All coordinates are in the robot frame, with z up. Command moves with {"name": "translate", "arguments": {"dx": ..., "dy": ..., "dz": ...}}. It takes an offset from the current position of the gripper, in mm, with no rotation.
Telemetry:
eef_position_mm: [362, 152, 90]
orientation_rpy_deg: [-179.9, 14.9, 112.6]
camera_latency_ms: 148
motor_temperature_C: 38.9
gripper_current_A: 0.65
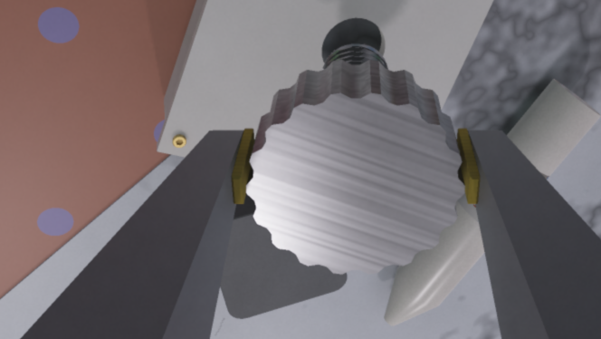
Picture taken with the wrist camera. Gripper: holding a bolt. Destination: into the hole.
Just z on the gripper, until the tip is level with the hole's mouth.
{"name": "translate", "arguments": {"dx": 0, "dy": 0, "dz": -17}}
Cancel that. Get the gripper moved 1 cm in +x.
{"name": "translate", "arguments": {"dx": 10, "dy": 0, "dz": 0}}
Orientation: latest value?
[-179.9, 14.9, 112.6]
